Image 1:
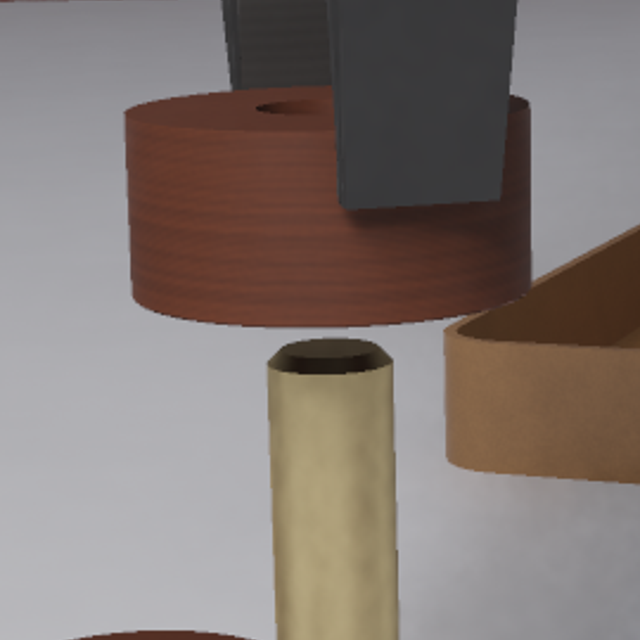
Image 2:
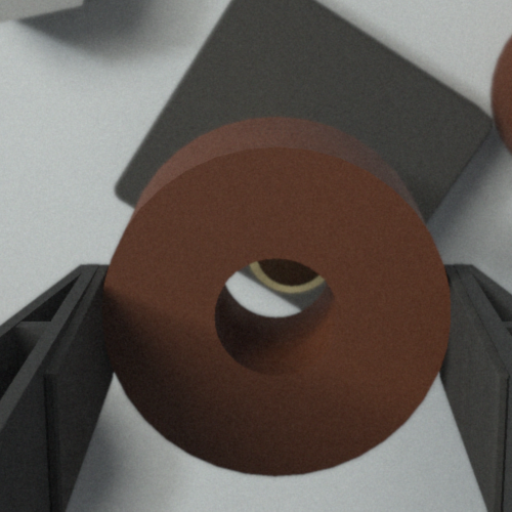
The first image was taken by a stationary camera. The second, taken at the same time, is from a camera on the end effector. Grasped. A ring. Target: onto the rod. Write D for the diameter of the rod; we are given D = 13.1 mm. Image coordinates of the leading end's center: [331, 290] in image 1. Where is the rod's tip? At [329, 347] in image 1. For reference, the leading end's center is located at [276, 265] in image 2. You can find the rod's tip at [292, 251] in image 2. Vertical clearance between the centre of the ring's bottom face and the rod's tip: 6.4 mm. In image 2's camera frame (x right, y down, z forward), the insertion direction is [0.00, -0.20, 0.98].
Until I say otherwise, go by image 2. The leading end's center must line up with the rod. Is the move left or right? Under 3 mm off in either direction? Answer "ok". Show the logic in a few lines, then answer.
Leading end at [276, 265], rod at [292, 251]
Gap along the axis ≈ 6.4 mm
Pushed straight on, it lands at [276, 251]
Its miss has a component of 16.2 px left
Scale that way ≈ 7.14 px/mm
Offset = 16.2 / 7.14 = 2.3 mm
Answer: ok

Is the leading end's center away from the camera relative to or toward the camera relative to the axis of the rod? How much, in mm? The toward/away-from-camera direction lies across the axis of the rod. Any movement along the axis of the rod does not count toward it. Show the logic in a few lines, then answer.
Image 2: leading end at [276, 265], rod at [292, 251]
Image 1: leading end at [331, 290], rod at [329, 347]
Let g be the gap along the axis, d the offset away from image 2's camera, and s the offset to the right in image 2
s ≈ -2.3 mm
In image 2 it looks 1.8 mm out along the axis: 0.31 g + 0.95 d + 0.02 s = 1.8
In image 1 it looks 5.9 mm out along the axis: 0.98 g + 0.05 d + 0.19 s = 5.9
Solving: g = 6.5 mm, d = -0.2 mm
Answer: toward, 0.2 mm

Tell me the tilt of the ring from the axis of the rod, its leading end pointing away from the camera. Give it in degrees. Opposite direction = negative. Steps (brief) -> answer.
Leading end at [276, 265]
10 mm back along its center line: [276, 291]
If it were straight, that would be at [276, 291]
The difference has a component of 0.3 px away from the camera
At about 7.62 px/mm, that's 0.3 / 7.62 = 0.0 mm
Its tail end leans asin(0.0 / 10) = 0° that way
Answer: 0
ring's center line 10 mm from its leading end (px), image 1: [329, 193]
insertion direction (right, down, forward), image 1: [0.03, 0.97, 0.23]
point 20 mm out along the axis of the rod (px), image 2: [295, 302]
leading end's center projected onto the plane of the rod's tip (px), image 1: [333, 352]

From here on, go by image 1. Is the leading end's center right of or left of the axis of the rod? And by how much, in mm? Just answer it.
right, 0.4 mm
